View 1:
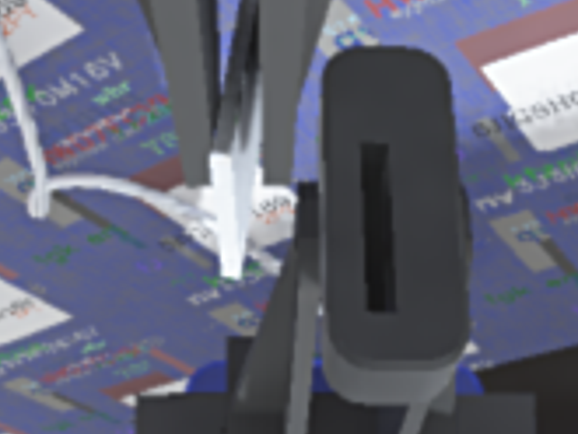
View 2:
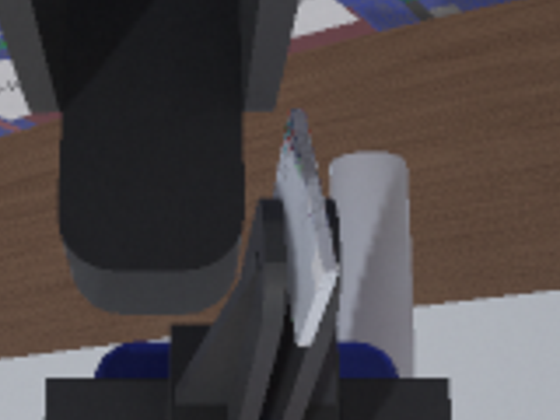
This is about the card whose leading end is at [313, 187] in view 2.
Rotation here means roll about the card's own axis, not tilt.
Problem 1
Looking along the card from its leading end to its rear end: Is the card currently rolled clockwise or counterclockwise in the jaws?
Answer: counterclockwise
